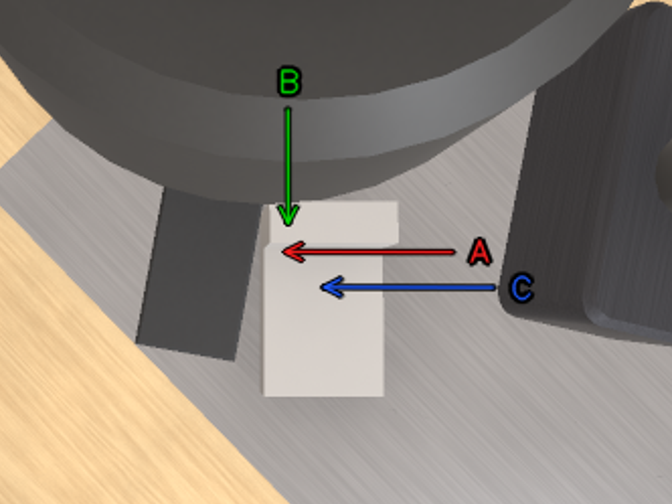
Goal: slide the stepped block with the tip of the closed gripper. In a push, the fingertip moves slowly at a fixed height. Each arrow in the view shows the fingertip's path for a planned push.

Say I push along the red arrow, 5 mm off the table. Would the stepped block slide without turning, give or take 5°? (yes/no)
no
